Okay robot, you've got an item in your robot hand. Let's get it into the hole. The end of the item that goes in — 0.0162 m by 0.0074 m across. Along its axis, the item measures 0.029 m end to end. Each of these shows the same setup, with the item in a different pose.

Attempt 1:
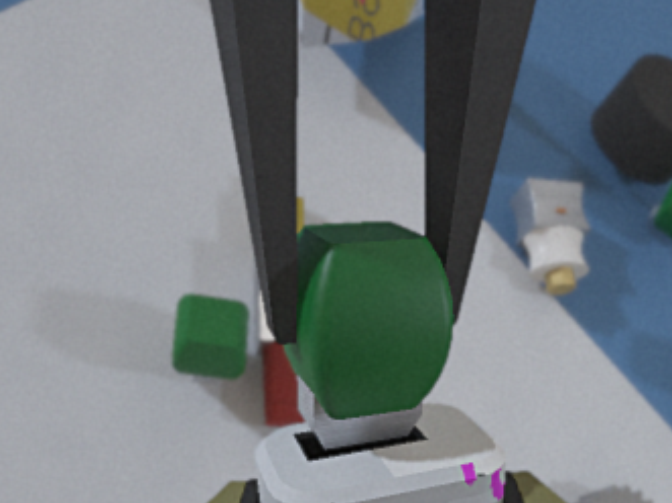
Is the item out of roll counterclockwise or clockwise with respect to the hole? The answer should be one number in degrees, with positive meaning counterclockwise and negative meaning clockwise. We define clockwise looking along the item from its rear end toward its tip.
3
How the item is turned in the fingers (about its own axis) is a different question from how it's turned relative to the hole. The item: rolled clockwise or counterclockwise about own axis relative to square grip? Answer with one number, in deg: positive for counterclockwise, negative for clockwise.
3
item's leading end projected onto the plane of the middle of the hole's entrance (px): (360, 436)

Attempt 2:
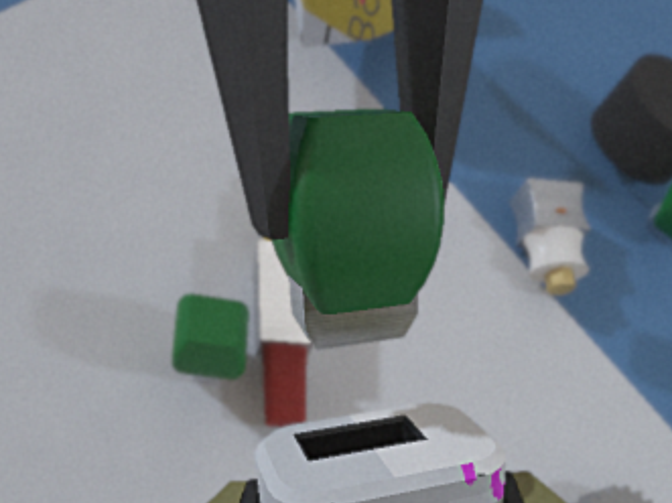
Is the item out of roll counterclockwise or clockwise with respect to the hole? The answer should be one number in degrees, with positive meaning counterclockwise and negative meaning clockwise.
1
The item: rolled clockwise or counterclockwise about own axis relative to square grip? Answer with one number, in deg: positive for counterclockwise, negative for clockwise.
-13
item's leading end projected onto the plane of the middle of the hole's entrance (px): (358, 425)

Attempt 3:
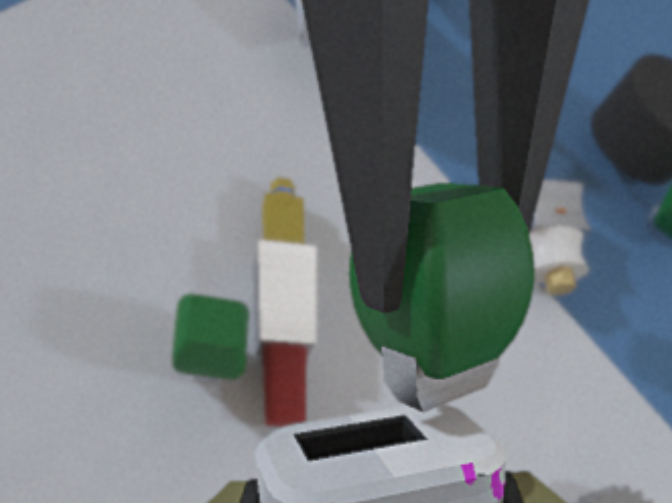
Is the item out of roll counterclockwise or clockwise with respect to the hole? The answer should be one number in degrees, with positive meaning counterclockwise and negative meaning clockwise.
19
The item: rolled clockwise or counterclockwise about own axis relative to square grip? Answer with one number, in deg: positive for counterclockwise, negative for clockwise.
0
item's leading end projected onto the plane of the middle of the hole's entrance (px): (442, 419)

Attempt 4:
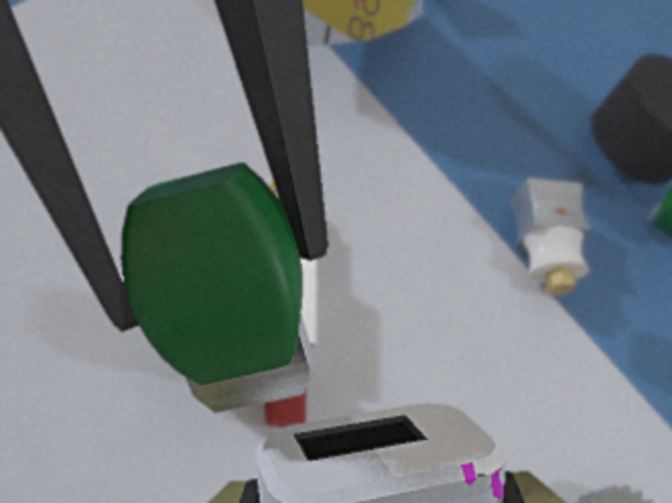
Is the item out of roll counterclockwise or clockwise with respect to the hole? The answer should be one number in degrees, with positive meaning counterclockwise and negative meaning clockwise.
-17
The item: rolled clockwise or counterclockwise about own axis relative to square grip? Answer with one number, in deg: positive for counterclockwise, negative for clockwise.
-26
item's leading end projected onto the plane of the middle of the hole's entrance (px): (266, 443)

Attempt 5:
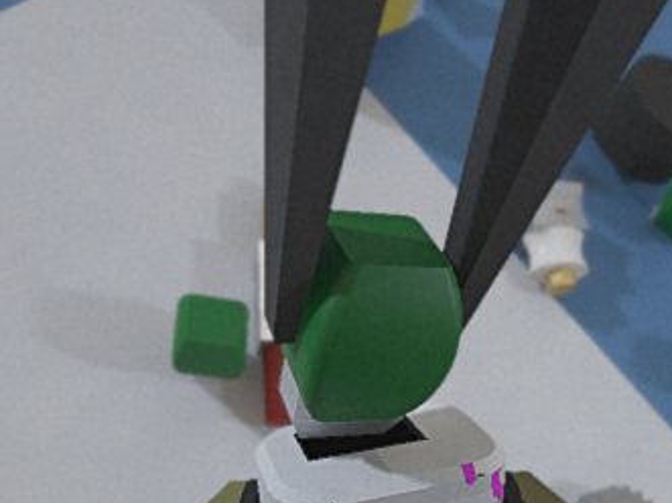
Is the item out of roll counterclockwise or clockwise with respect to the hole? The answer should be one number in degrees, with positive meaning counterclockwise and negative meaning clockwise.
2
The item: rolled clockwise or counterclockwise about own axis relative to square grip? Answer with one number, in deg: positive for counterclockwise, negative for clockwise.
0
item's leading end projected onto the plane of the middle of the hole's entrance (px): (337, 440)

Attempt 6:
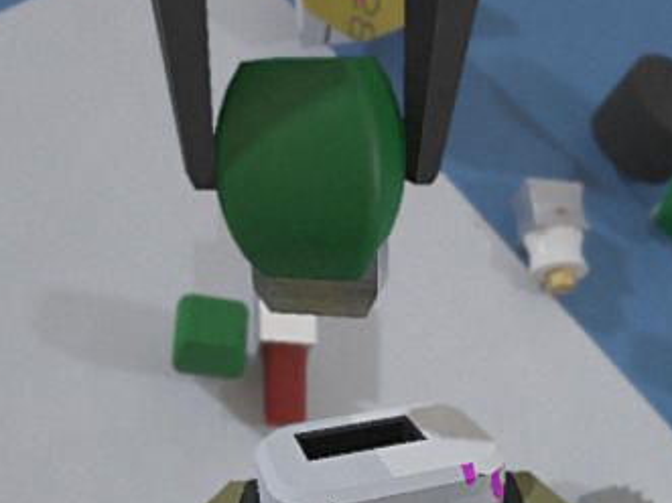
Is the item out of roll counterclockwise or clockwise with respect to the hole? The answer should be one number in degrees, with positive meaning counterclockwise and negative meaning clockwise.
-31
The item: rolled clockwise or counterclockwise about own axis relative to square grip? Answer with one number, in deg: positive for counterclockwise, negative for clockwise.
-30
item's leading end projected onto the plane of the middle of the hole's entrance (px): (331, 440)

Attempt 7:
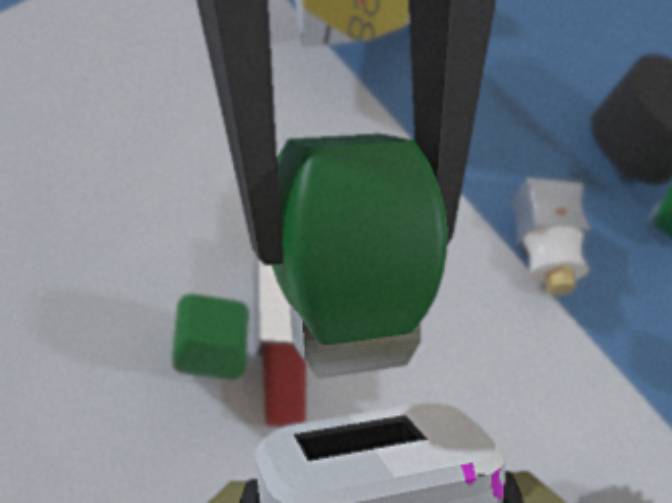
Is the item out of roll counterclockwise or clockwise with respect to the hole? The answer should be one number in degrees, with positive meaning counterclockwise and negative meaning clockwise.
0
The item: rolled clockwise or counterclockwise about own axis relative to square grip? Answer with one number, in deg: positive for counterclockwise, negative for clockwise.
0
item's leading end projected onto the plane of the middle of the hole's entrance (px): (359, 436)

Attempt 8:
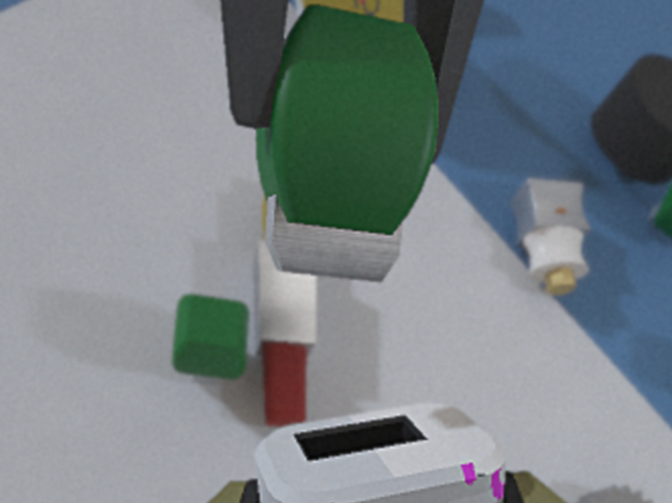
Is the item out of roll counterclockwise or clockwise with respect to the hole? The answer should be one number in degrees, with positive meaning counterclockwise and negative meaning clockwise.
-4
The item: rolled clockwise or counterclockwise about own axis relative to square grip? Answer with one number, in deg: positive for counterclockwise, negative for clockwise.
-22
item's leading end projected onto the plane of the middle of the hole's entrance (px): (337, 438)
